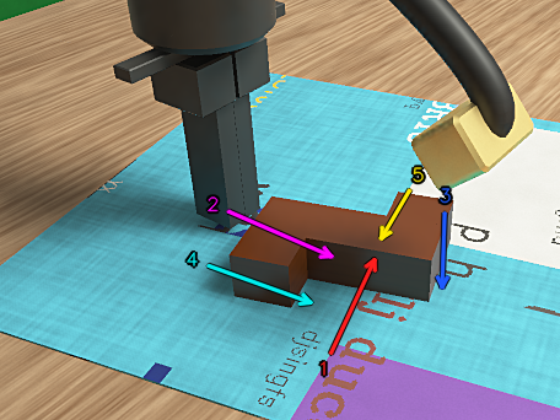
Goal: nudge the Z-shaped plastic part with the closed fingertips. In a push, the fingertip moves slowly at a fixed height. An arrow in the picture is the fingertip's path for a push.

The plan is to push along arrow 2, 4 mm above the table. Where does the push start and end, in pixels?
From [228, 211] to [331, 256]

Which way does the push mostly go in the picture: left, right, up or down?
right

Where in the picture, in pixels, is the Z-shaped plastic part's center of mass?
[347, 247]

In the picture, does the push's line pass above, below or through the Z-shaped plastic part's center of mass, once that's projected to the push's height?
Through it

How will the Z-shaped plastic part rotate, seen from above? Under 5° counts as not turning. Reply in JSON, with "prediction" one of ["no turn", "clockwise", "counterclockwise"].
{"prediction": "no turn"}
